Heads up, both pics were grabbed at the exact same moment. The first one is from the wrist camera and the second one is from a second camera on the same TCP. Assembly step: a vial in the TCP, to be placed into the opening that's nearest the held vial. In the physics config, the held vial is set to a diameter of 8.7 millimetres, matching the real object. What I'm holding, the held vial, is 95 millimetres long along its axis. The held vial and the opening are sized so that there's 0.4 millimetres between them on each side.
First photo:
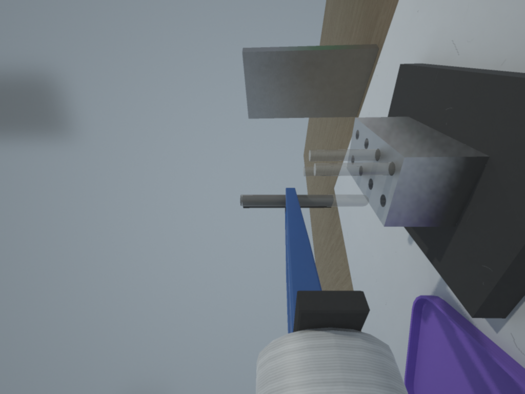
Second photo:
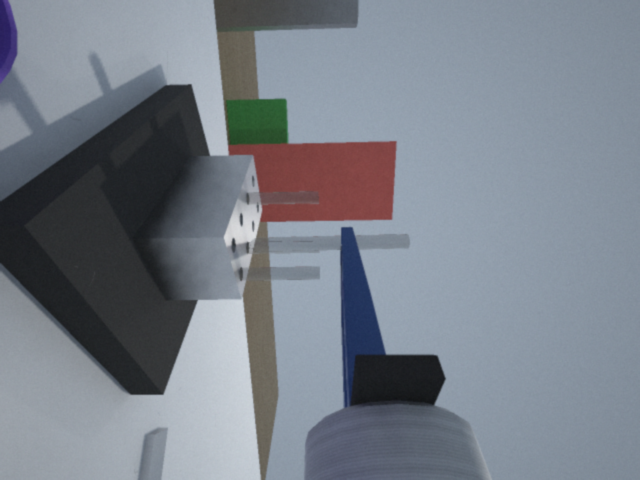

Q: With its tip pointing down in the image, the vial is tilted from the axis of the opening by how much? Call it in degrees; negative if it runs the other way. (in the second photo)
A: 0

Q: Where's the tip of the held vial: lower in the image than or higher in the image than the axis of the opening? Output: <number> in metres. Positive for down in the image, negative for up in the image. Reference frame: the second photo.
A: 0.000

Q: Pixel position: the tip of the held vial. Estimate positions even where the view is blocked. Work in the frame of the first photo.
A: (368, 200)

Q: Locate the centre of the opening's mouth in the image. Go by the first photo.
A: (382, 200)

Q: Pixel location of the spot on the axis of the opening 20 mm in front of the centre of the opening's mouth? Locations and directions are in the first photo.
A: (355, 200)

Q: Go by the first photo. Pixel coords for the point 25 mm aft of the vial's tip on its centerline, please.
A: (334, 200)

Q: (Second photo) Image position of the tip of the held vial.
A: (250, 244)

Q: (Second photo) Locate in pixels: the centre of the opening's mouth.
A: (233, 245)

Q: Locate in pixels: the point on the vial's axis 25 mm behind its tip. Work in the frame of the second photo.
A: (291, 243)

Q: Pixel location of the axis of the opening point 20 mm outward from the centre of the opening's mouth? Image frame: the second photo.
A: (266, 244)

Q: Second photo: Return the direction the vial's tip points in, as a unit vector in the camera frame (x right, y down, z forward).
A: [-1.00, 0.02, 0.01]

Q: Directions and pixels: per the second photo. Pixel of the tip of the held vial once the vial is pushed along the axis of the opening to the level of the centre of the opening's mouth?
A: (233, 245)

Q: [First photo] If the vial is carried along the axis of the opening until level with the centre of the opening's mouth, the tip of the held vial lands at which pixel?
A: (382, 200)
